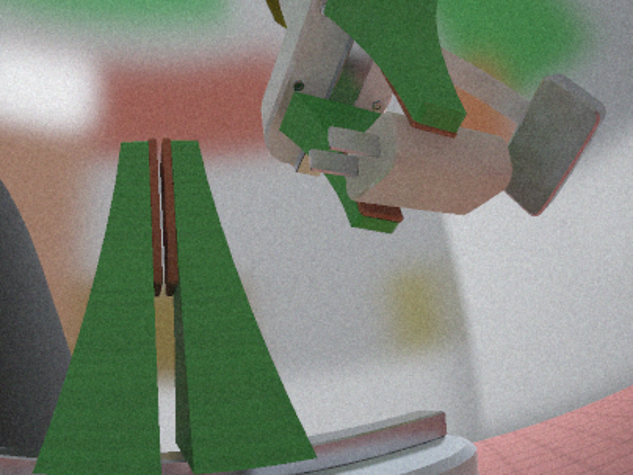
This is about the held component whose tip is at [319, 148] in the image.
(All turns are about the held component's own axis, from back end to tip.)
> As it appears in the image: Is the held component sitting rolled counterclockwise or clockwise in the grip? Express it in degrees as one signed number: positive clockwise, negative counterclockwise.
24

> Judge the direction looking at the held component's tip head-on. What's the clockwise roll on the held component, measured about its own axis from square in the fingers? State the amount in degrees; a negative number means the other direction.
24

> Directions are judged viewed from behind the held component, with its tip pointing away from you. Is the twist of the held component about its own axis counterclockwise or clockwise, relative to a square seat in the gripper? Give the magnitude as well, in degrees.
counterclockwise, 24°

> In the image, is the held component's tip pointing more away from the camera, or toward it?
toward

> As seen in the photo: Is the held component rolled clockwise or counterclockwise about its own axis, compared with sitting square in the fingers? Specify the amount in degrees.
clockwise, 24°
